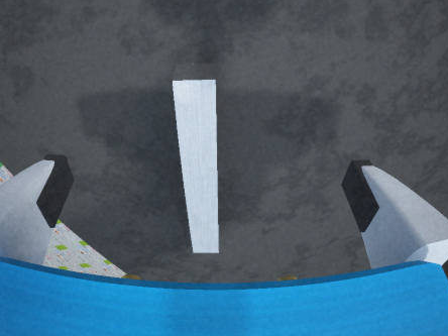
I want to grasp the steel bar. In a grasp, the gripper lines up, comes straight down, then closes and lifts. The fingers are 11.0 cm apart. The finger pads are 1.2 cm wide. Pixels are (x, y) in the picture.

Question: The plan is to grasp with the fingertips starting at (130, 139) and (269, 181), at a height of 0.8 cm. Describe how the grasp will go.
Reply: It swings in the fingers, since they grip too far from its center of mass.
